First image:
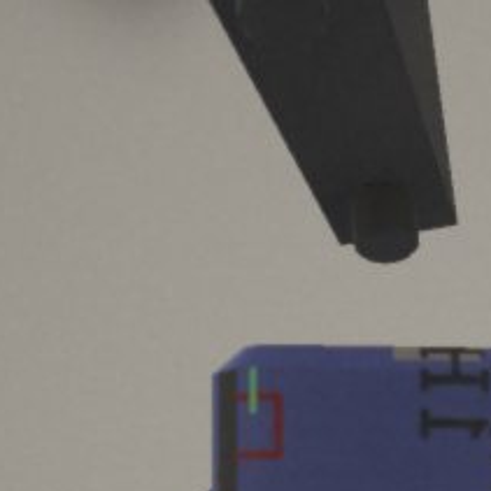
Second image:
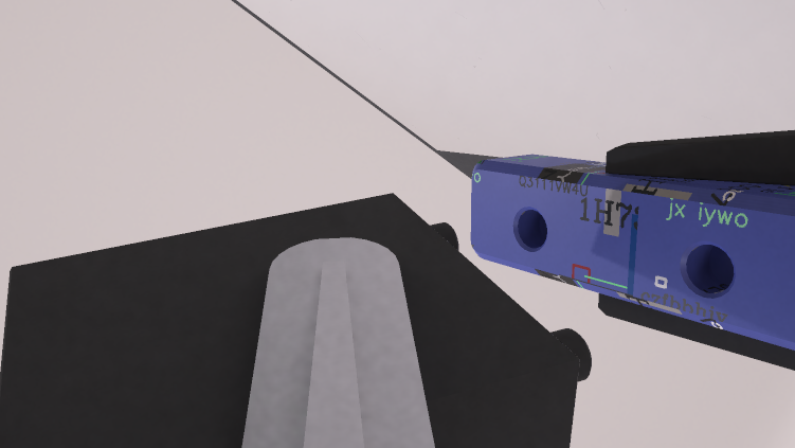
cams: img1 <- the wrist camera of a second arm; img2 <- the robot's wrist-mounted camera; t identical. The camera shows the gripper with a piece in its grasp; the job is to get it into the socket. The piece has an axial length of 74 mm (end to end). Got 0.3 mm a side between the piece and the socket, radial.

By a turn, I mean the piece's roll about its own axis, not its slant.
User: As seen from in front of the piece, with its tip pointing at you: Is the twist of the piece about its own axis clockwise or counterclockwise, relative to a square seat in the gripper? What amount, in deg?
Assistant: 0°
